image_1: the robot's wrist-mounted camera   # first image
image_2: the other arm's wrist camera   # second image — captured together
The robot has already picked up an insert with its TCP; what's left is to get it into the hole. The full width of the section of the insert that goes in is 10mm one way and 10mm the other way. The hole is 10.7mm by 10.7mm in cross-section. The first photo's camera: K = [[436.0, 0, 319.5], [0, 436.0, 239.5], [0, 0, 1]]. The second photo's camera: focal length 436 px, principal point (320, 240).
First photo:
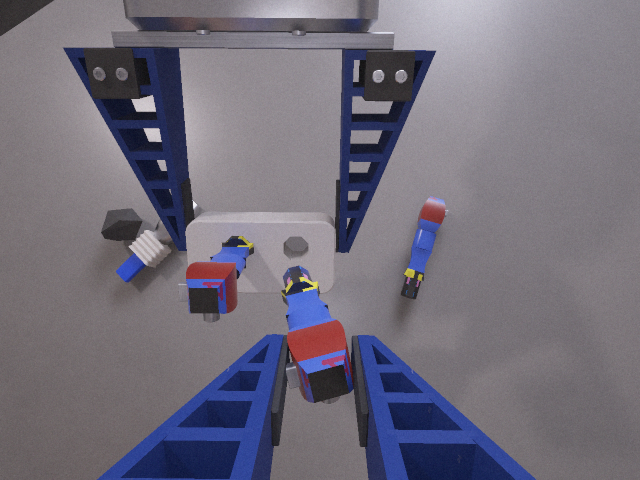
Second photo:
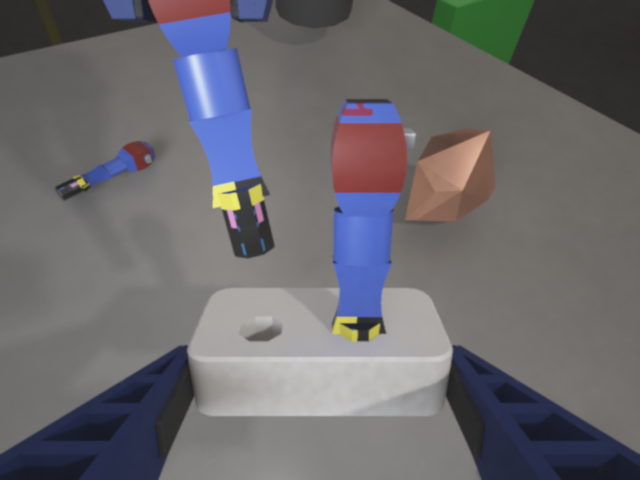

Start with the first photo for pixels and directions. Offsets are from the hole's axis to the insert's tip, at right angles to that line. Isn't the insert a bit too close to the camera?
No
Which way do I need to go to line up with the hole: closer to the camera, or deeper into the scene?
Closer to the camera.
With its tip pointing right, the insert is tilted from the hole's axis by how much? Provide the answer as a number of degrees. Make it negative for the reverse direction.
-10
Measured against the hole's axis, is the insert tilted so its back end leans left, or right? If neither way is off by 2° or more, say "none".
Right
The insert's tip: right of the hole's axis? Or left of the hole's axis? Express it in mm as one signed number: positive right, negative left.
2.3
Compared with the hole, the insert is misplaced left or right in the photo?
Right
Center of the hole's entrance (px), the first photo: (295, 248)
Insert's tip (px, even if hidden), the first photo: (296, 278)
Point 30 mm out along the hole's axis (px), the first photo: (290, 272)
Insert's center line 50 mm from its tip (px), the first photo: (316, 344)
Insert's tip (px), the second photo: (254, 249)
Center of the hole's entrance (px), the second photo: (261, 328)
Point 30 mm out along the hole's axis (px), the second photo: (253, 218)
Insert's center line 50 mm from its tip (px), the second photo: (198, 29)
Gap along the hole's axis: 19.4 mm
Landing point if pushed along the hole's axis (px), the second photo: (259, 315)
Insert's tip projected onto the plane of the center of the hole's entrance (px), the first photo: (299, 261)
